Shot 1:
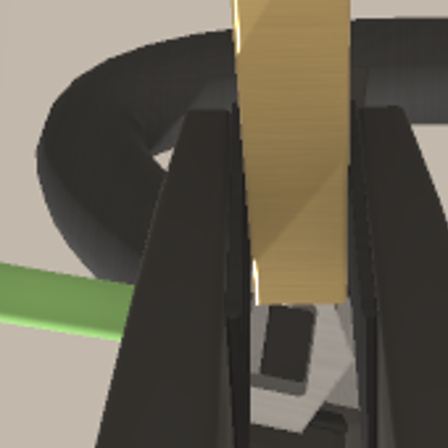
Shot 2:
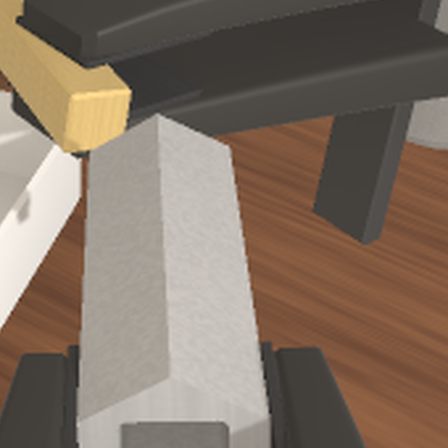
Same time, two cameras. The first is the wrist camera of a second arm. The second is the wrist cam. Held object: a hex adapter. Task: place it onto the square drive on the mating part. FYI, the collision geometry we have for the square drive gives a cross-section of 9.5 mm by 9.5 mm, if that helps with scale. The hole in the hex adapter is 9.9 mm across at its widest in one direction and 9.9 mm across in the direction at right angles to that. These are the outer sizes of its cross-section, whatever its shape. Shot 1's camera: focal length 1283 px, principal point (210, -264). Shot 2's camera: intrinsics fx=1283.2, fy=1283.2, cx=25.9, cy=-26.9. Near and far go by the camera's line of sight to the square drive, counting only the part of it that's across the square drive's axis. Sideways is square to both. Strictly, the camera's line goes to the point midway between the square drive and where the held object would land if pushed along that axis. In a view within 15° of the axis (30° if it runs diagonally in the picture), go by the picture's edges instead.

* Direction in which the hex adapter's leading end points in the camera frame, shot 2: [0.07, -0.39, 0.92]
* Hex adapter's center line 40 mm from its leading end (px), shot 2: (172, 406)
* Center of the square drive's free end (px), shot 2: (98, 123)
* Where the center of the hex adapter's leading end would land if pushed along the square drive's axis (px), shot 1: (263, 248)
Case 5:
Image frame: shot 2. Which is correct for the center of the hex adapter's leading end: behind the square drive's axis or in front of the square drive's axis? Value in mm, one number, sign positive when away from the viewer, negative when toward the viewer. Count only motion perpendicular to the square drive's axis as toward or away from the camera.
-3.9
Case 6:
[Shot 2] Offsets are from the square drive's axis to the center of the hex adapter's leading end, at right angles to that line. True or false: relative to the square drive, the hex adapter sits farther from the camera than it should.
False
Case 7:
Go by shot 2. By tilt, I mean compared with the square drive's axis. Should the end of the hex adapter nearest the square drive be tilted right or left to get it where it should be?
left
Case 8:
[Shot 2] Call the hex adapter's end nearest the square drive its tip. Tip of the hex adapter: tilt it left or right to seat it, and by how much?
Left by 19°
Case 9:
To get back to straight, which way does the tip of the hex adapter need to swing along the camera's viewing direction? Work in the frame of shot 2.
Toward the camera
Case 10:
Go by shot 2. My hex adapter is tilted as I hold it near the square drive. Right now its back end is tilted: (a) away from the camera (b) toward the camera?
b
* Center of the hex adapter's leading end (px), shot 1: (270, 342)
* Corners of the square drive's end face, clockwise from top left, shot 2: (75, 99), (129, 94), (121, 145), (68, 152)
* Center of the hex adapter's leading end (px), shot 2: (160, 182)
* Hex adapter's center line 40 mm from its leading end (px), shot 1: (276, 340)
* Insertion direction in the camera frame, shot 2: [-0.37, -0.40, 0.84]
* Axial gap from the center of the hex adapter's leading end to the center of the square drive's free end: 20.9 mm
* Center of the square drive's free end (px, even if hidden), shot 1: (299, 263)
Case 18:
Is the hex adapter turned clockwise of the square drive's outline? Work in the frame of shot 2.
No.
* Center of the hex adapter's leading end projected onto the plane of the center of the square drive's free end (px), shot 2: (91, 100)
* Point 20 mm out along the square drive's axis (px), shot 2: (164, 202)
